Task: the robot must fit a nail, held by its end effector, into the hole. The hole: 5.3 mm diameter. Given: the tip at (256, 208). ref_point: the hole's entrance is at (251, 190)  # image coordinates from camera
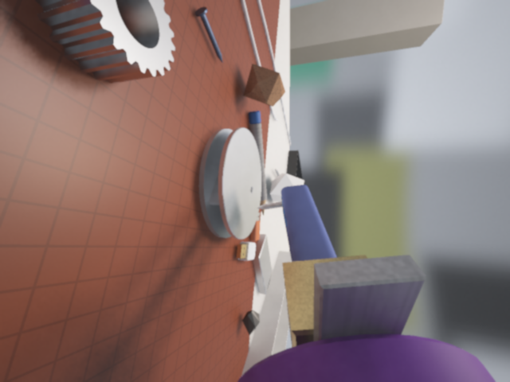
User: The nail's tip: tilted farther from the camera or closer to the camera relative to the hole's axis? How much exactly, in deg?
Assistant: Hard to tell from this view: somewhere between 43.0° closer and 7.0° closer. A closer look or another angle would help.
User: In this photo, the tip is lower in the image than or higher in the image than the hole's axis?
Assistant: lower
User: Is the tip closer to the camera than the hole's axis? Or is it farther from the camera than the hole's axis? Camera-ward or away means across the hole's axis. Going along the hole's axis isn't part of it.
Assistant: closer
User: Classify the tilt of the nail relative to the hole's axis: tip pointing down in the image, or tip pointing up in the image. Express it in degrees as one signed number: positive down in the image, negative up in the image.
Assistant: 10.9
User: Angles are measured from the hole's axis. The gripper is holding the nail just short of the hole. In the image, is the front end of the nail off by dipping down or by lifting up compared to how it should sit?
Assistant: down
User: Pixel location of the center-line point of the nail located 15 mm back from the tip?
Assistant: (277, 205)
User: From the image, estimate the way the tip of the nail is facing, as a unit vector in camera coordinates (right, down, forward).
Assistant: [-0.99, 0.15, 0.03]
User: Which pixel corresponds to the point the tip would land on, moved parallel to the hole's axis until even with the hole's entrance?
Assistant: (242, 207)
